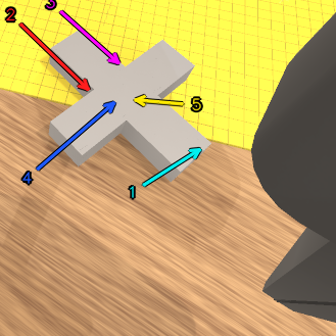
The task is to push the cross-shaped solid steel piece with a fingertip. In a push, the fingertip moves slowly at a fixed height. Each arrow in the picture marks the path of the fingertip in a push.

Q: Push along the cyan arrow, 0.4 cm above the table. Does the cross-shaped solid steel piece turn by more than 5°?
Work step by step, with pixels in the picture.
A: The push goes from [144, 184] to [199, 149].
In the picture, it goes mostly right.
The center of mass is at [122, 99]. Projected to the push's height, it's at [121, 103].
The push's line passes below the center of mass.
Pushing right, below the center of mass, turns it counterclockwise.
Answer: Yes
